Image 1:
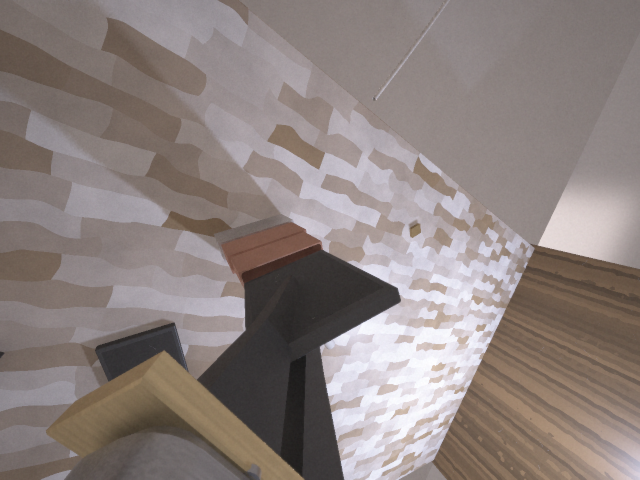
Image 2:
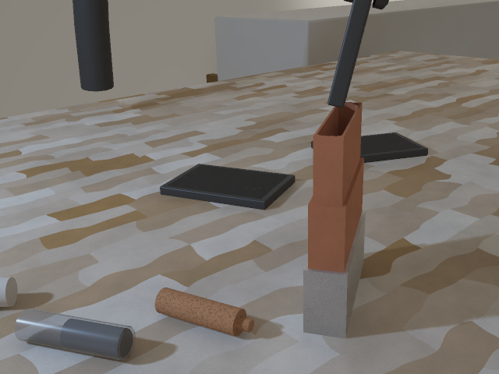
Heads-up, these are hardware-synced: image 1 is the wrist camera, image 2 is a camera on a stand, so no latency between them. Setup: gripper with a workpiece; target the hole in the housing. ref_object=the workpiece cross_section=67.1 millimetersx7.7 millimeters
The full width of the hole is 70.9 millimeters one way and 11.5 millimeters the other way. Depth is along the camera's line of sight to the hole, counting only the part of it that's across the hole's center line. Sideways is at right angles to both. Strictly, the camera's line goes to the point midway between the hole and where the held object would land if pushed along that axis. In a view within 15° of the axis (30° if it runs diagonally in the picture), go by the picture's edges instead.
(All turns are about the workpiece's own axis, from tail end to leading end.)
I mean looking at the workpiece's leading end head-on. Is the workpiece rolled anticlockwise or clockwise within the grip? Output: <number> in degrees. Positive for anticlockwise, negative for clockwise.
14
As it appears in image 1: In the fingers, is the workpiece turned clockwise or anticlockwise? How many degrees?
Clockwise, 14°
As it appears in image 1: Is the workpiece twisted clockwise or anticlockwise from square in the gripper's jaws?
Clockwise
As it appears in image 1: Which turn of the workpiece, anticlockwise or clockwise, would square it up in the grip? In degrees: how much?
Anticlockwise, 14°
